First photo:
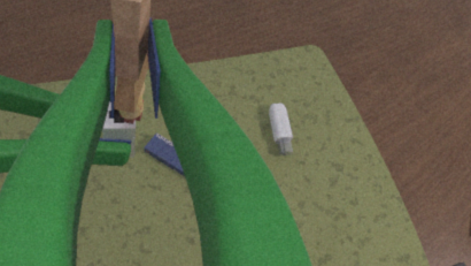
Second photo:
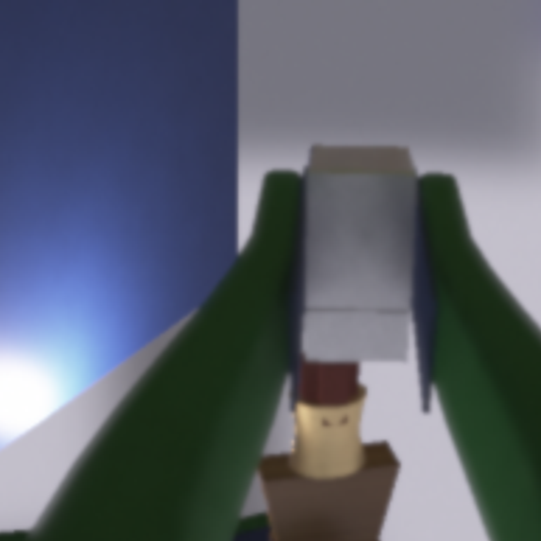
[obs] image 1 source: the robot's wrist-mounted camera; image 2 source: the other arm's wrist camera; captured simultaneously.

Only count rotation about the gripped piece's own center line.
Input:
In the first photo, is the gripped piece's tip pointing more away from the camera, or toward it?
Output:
away
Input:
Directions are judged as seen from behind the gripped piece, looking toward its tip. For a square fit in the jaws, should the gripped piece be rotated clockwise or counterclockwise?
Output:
counterclockwise
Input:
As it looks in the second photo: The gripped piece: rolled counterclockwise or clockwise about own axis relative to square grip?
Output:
counterclockwise
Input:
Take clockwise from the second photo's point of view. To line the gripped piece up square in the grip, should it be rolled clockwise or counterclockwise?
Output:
clockwise
